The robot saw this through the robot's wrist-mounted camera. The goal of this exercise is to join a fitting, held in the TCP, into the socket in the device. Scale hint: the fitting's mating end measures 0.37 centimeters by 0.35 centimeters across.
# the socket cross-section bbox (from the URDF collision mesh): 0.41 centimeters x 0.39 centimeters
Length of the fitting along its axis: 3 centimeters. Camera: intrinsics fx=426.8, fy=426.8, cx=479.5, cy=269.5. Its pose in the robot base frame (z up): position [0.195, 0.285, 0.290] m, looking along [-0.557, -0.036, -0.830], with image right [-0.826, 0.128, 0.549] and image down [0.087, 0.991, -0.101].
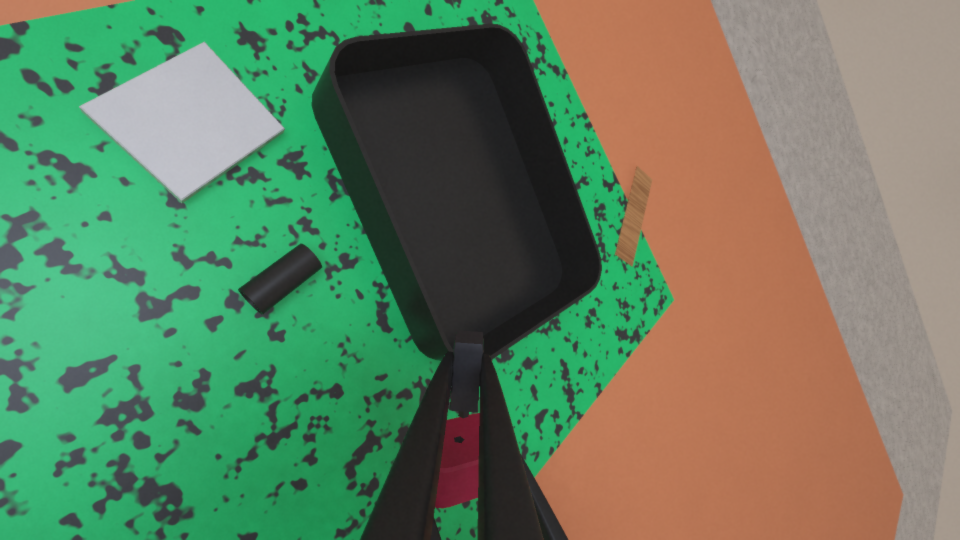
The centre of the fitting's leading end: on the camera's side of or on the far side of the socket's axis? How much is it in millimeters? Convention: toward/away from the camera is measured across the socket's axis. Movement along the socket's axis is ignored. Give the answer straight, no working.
Camera's side, 6 mm

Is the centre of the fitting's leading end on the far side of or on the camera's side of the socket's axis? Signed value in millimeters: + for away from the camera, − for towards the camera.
-6

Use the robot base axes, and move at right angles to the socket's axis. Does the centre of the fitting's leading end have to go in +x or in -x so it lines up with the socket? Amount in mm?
-x, 3 mm

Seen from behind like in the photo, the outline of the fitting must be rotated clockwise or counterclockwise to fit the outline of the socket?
counterclockwise

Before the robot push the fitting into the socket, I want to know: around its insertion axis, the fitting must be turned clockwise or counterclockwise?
Counterclockwise

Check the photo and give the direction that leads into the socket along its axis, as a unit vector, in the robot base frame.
[0.00, 0.93, -0.36]

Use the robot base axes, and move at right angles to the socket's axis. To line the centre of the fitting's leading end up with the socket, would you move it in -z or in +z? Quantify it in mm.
-z, 5 mm

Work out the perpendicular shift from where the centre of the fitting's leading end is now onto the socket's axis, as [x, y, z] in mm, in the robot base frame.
[-2.8, -2.1, -5.4]

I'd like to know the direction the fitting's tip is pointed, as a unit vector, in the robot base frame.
[0.01, 0.94, -0.34]
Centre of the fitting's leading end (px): (463, 415)
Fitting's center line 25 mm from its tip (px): (468, 350)
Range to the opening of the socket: 17.4 cm
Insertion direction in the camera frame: [-0.08, 0.96, 0.27]
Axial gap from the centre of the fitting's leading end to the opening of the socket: 15 mm
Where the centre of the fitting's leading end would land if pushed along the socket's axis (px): (460, 451)
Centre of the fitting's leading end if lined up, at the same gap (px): (461, 405)
